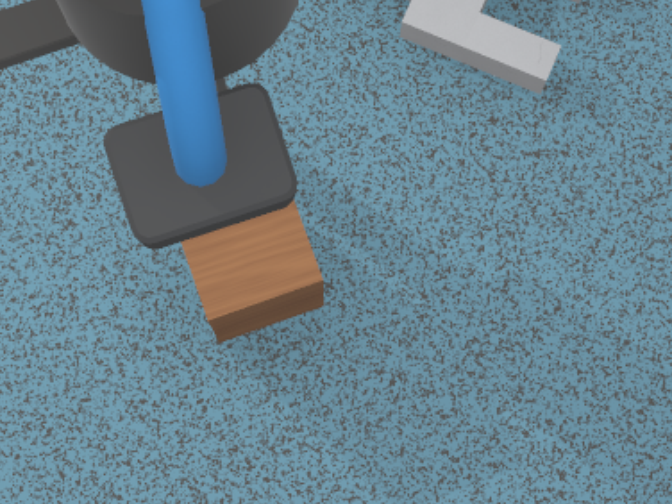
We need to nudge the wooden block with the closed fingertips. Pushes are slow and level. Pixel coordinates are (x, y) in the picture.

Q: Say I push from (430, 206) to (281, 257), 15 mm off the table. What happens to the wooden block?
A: It slides along with almost no turn.
